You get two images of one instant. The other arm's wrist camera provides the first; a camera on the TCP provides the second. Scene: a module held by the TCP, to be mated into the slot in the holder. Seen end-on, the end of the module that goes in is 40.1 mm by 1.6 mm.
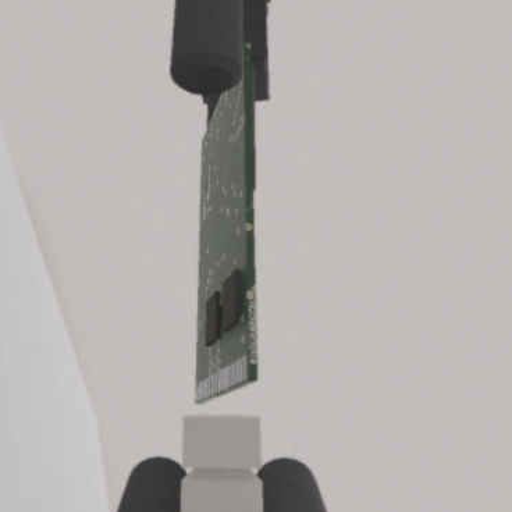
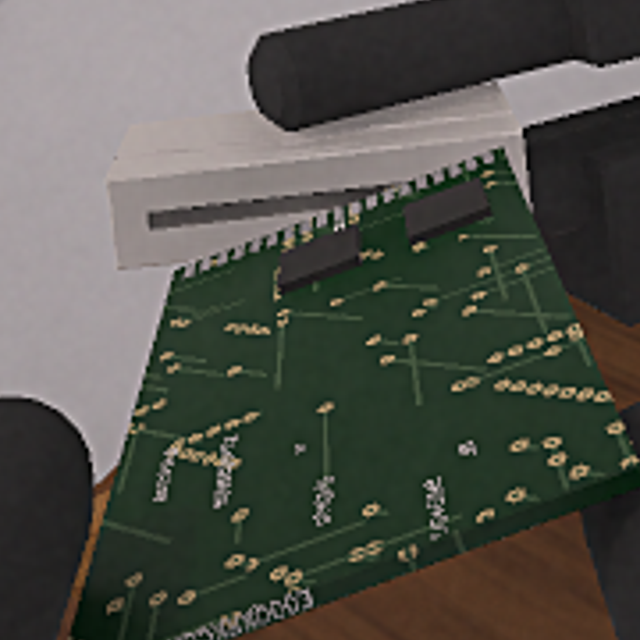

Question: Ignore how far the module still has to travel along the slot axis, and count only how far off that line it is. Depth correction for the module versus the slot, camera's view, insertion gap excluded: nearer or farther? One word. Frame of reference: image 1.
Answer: farther
